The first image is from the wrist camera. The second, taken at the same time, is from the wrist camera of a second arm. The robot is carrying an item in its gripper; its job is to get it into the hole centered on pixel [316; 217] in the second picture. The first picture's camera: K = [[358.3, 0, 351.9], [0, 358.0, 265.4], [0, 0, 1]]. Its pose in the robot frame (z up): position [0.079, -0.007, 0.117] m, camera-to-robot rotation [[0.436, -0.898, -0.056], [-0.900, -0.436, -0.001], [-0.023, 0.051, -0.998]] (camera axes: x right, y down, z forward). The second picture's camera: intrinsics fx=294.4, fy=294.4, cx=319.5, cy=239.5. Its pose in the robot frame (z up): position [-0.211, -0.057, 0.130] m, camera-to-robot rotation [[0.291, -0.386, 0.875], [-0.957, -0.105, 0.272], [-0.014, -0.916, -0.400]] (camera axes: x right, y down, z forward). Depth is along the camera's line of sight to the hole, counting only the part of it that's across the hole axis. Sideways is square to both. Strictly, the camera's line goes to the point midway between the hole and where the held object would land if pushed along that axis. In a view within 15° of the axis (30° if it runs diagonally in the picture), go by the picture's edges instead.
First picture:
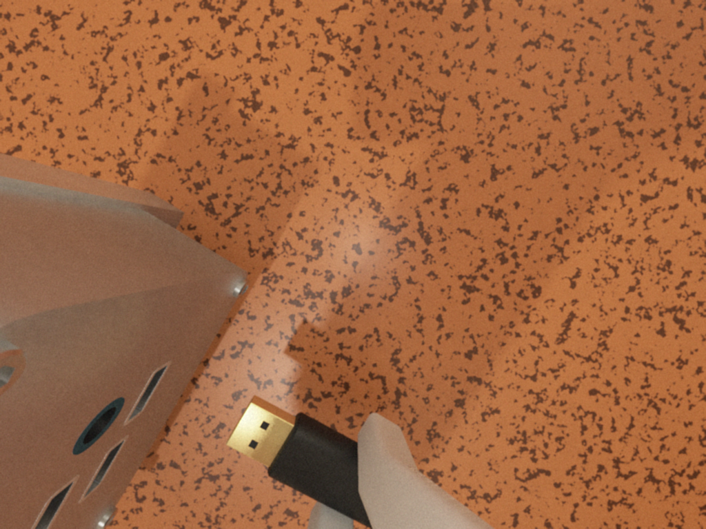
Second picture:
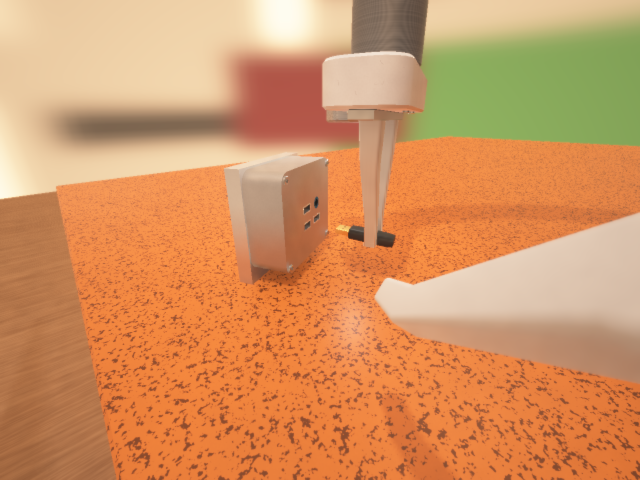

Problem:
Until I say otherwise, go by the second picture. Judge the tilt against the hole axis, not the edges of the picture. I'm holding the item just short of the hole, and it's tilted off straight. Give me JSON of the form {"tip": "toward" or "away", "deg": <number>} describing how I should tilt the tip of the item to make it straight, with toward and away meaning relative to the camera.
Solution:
{"tip": "away", "deg": 1.8}
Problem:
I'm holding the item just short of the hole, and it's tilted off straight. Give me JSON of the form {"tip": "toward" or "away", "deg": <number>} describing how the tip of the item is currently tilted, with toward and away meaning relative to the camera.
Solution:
{"tip": "toward", "deg": 1.8}
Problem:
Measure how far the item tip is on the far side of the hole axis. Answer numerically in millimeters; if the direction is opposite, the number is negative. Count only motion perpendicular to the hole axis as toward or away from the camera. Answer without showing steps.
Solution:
3
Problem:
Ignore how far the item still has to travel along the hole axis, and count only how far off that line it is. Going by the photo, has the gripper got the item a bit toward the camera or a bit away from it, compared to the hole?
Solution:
A bit away from the camera, 3 mm.
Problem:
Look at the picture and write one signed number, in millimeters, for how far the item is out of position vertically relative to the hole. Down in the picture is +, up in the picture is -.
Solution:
+7 mm
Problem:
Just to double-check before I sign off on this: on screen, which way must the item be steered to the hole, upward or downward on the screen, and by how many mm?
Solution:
Upward, 7 mm
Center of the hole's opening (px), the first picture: (148, 392)
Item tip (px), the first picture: (240, 419)
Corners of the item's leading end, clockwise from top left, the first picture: (254, 394), (250, 402), (224, 445), (230, 434)
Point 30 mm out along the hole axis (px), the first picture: (265, 462)
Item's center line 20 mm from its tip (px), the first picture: (311, 456)
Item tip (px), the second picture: (337, 228)
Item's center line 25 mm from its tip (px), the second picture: (364, 234)
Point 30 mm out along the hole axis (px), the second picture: (348, 221)
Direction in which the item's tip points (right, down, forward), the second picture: [-0.92, -0.22, 0.31]
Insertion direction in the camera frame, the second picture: [-0.93, -0.14, 0.35]
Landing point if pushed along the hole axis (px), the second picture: (317, 226)
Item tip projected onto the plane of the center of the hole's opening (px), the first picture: (169, 376)
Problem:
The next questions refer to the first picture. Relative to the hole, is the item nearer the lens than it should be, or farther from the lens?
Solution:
Farther
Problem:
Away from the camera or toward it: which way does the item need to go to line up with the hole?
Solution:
toward
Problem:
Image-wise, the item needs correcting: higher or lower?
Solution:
Lower
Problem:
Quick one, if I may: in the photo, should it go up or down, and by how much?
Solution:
Down, 5 mm
